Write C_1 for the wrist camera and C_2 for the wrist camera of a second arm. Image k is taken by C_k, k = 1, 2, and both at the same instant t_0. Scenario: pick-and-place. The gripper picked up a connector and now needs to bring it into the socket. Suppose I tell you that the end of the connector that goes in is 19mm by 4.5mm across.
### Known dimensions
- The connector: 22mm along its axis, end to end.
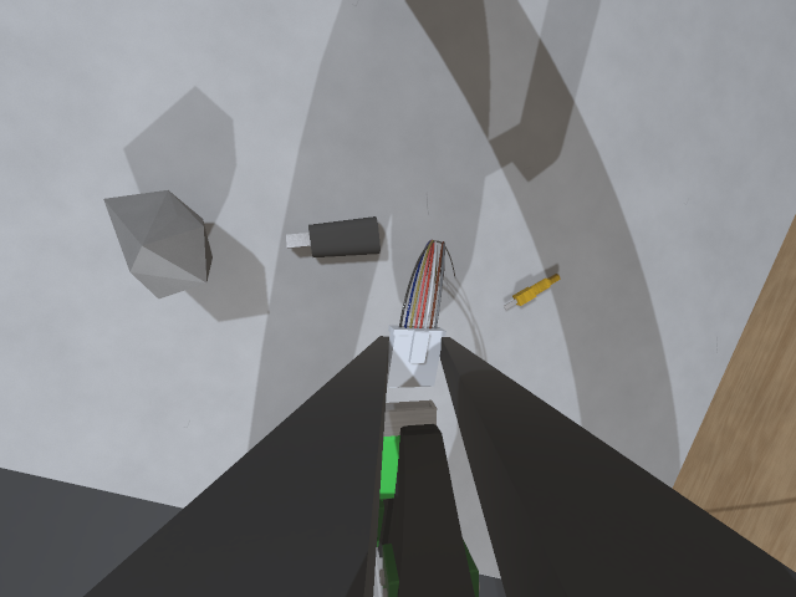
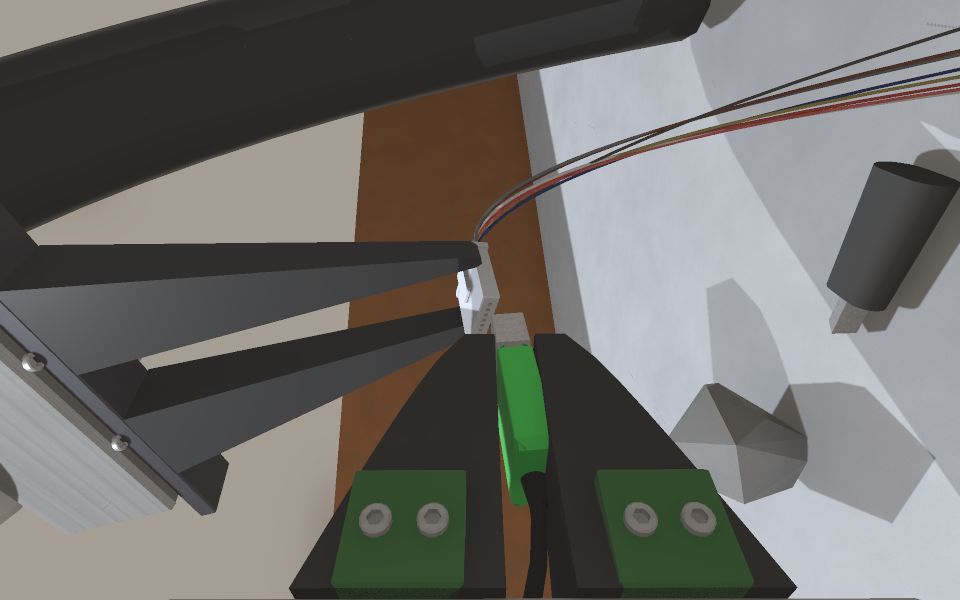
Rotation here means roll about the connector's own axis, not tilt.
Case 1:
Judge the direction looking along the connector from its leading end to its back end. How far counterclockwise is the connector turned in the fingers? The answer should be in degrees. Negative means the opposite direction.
-22.5

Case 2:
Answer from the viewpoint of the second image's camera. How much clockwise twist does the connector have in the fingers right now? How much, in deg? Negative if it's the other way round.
22.5
